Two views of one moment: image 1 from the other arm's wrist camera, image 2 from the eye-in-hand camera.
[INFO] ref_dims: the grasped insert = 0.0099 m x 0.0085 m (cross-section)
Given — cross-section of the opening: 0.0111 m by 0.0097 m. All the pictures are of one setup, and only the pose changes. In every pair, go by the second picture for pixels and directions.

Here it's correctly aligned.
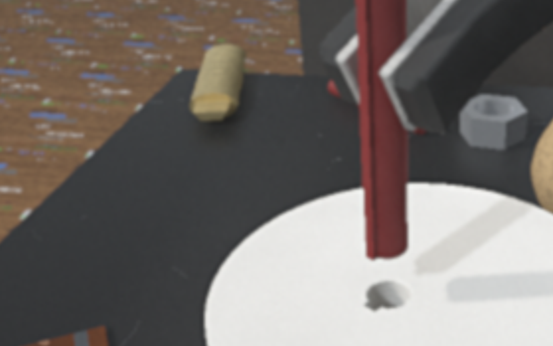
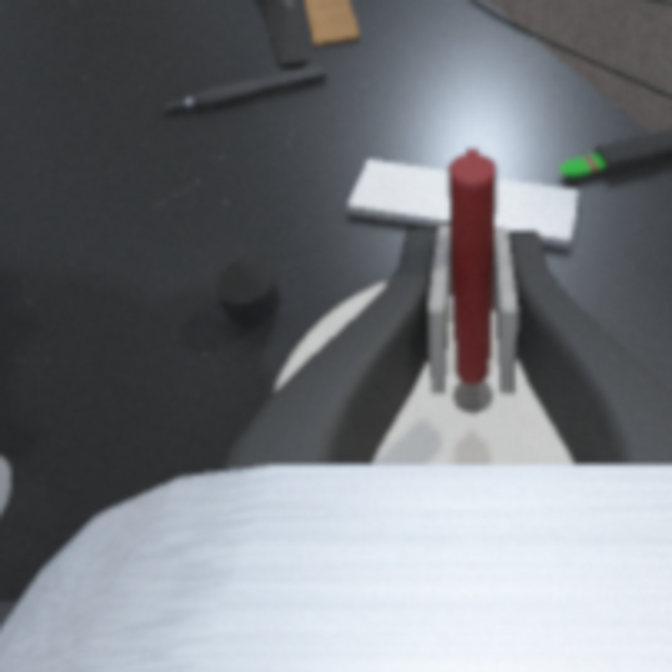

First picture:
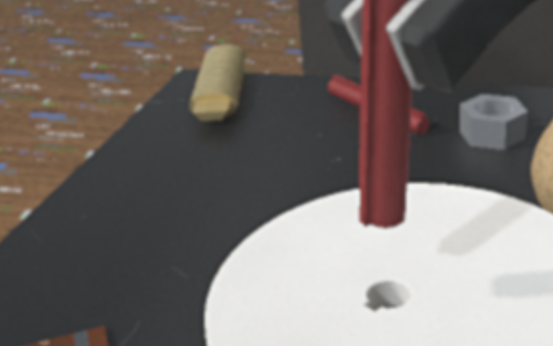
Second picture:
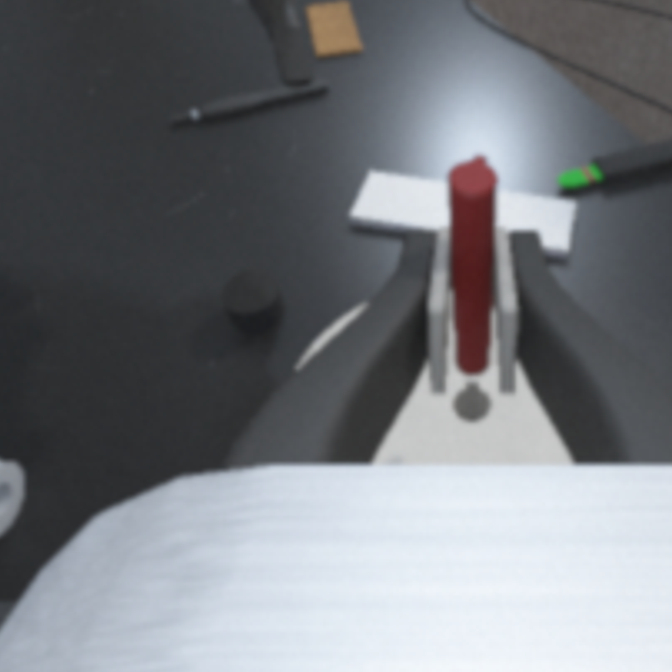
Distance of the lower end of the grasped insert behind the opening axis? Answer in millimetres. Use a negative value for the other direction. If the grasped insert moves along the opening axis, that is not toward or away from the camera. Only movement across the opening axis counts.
0
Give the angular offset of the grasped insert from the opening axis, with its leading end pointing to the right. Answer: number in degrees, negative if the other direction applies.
0
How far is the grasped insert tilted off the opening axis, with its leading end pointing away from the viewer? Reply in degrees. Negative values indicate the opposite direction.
4
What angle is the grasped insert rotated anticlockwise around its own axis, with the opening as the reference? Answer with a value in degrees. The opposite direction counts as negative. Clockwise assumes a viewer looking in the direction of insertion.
-14
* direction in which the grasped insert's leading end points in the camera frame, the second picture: [0.00, 0.64, 0.77]

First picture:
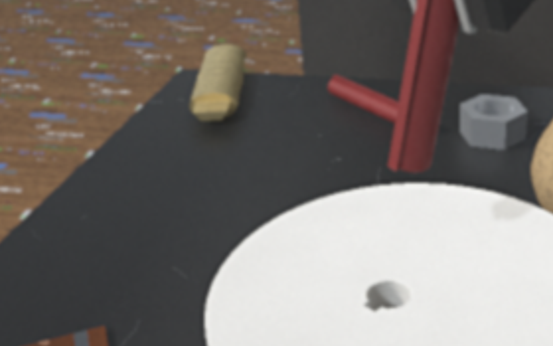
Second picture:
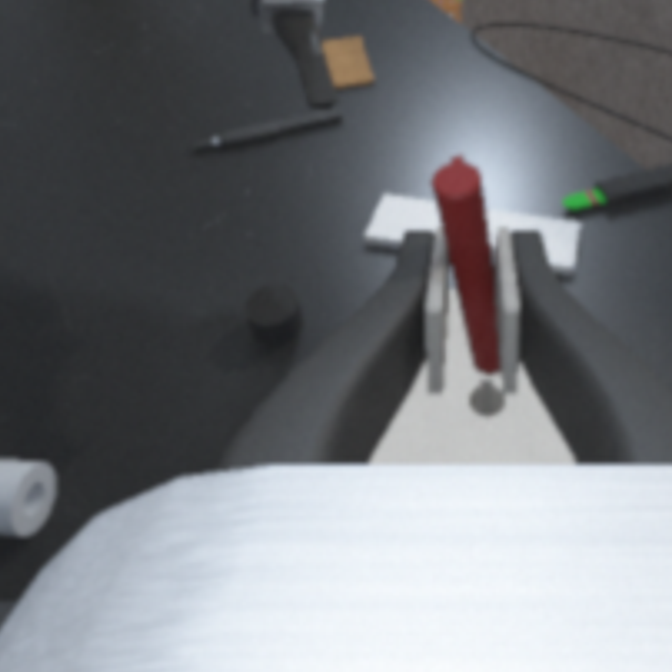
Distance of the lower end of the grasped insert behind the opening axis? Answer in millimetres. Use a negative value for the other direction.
-7
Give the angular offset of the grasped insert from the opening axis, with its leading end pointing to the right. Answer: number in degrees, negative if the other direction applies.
6
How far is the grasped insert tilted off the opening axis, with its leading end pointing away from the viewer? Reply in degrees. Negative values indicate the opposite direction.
8
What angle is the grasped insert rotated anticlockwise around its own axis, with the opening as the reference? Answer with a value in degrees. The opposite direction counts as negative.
0
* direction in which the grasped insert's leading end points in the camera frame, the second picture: [0.11, 0.63, 0.77]

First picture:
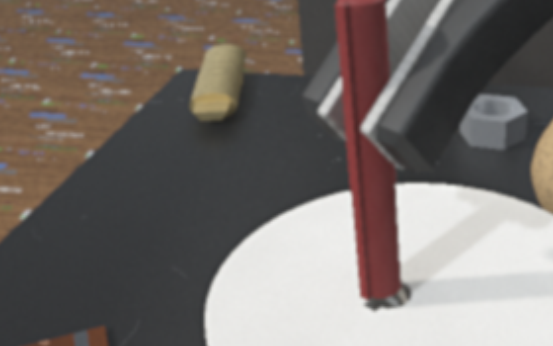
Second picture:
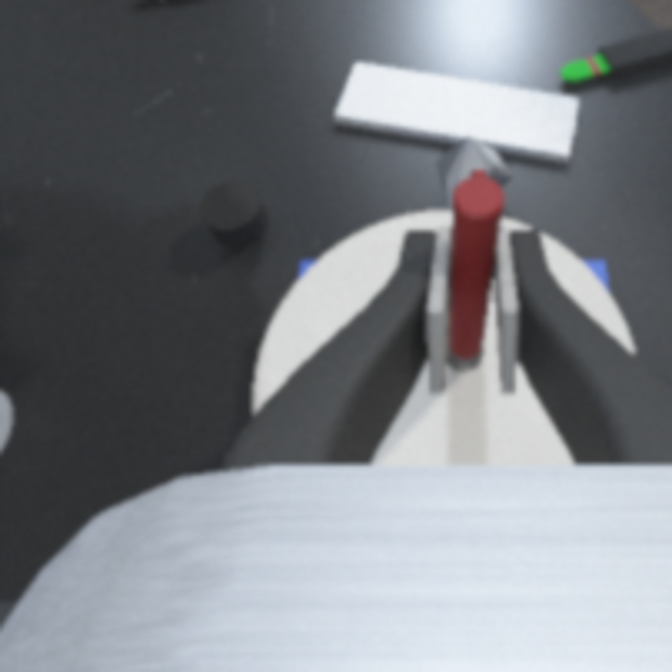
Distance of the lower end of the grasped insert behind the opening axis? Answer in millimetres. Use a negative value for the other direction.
1
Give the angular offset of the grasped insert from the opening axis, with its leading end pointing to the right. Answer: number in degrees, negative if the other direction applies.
-2
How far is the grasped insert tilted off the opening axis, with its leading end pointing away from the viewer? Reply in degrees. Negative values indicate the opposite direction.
0
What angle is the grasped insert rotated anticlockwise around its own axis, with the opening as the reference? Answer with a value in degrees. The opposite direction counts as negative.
0
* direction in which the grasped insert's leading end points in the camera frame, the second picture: [-0.04, 0.53, 0.85]
